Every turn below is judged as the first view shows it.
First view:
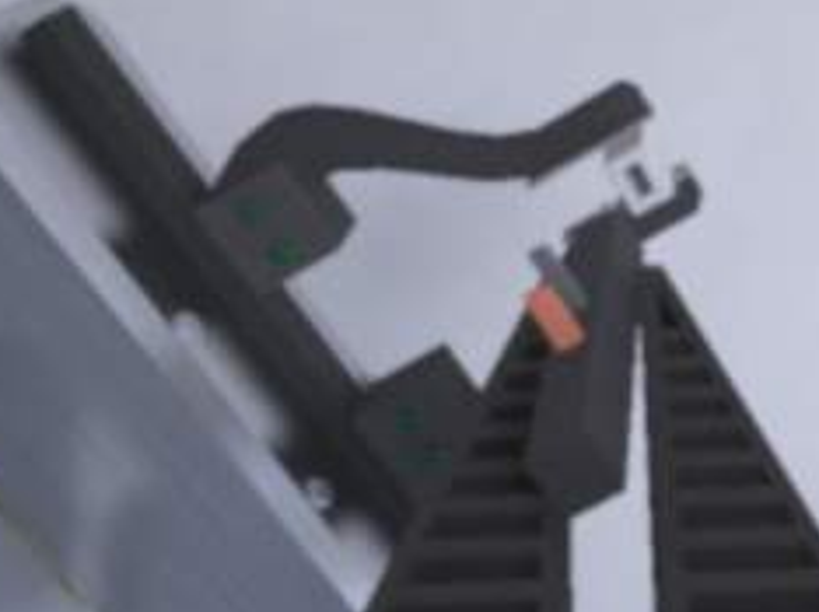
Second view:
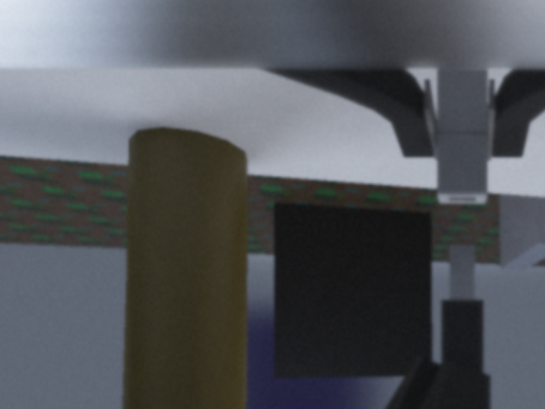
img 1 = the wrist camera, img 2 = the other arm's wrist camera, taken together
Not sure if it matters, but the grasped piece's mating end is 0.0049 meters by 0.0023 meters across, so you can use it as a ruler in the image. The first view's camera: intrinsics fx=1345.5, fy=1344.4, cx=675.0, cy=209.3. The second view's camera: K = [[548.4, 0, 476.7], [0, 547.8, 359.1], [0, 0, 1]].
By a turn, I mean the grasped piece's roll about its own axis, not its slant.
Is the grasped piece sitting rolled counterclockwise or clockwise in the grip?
Counterclockwise
